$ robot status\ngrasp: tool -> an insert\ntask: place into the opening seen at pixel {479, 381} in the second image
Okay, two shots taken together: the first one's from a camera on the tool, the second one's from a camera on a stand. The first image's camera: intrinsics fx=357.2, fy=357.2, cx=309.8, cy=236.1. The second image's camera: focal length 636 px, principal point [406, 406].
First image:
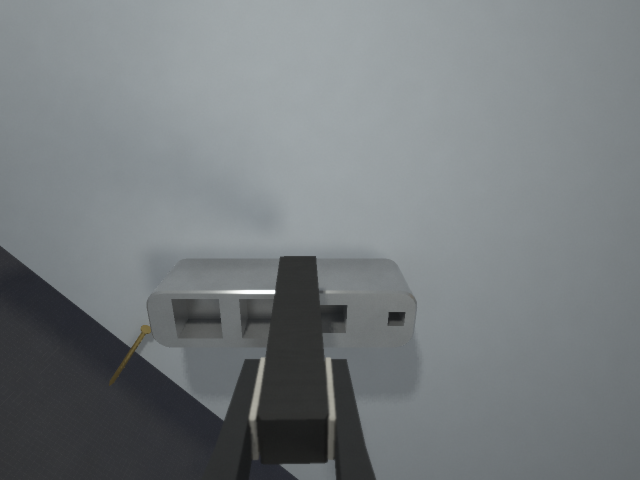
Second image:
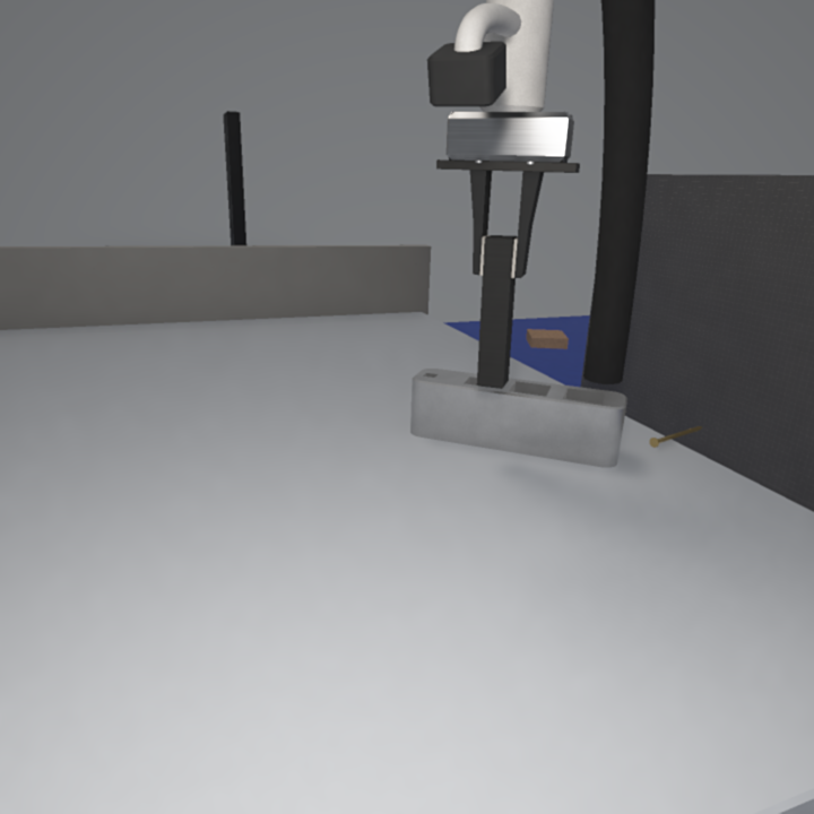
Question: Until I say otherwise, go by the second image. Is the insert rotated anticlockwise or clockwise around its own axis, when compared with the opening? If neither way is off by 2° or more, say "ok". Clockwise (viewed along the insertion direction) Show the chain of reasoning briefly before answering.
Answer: Across its tip, its midline runs from [481, 382] to [504, 385]
Matched to the opening, that would run from [481, 382] to [504, 385]
So it's rolled about 0°
So: ok
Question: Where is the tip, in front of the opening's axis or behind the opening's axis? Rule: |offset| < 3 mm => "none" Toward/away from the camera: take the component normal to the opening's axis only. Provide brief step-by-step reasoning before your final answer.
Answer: The second image: tip at [492, 384], opening at [479, 381]
The first image: tip at [298, 271], opening at [330, 319]
Let g be the gap along the axis, d the offset away from the second image's camera, and s the offset to the right in the second image
s ≈ 10.7 mm
In the second image it looks -1.1 mm out along the axis: 0.96 g + 0.29 d = -1.1
In the first image it looks -27.5 mm out along the axis: 0.56 g + 0.82 d + 0.09 s = -27.5
Solving: g = 11.8 mm, d = -42.7 mm
So: In front
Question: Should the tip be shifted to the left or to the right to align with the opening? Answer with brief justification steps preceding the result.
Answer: Tip at [492, 384], opening at [479, 381]
Gap along the axis ≈ 11.9 mm
Pushed straight in, it lands at [491, 399]
Its miss has a component of 13.7 px to the right
Scale that way ≈ 1.28 px/mm
Offset = 13.7 / 1.28 = 10.7 mm
So: Left
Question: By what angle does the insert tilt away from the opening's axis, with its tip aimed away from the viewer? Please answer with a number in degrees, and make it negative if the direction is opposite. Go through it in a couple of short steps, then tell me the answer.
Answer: If it were straight, the insert would be seen about 73° from end-on
It's seen about 73° from end-on
Its back end leans 73 - 73 = 0°
So: 0
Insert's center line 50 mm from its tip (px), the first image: [296, 323]
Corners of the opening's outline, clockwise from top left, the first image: [313, 304], [347, 304], [346, 333], [313, 333]
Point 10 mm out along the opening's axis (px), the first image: [331, 328]
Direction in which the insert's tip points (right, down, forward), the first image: [-0.02, -0.36, 0.93]
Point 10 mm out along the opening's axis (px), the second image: [480, 370]
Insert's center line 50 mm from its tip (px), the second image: [496, 317]
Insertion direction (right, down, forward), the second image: [-0.03, 0.94, 0.34]
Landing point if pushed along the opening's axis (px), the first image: [298, 262]
